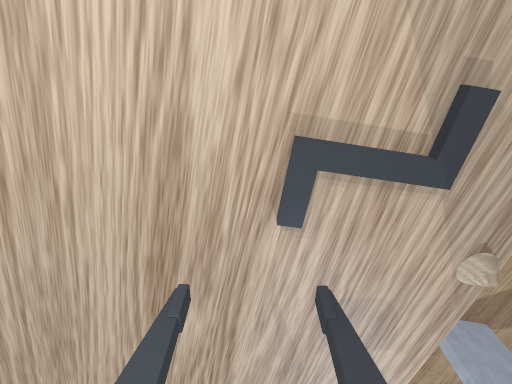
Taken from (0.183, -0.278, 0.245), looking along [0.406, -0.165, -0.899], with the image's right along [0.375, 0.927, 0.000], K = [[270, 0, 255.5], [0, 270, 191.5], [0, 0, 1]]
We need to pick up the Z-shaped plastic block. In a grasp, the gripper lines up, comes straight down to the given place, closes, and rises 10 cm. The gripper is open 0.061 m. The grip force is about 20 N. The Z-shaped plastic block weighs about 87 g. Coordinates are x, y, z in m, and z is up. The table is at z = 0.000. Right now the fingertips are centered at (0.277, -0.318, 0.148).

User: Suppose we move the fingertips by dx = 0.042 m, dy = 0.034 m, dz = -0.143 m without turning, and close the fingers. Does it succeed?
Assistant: Yes

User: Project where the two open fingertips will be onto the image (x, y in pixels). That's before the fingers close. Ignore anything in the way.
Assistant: (271, 201) and (331, 201)

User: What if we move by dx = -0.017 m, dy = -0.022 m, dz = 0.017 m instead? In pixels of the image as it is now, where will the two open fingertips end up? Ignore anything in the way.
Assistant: (115, 308) and (261, 310)

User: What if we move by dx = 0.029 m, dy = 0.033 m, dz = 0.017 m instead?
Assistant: (276, 344) and (410, 345)
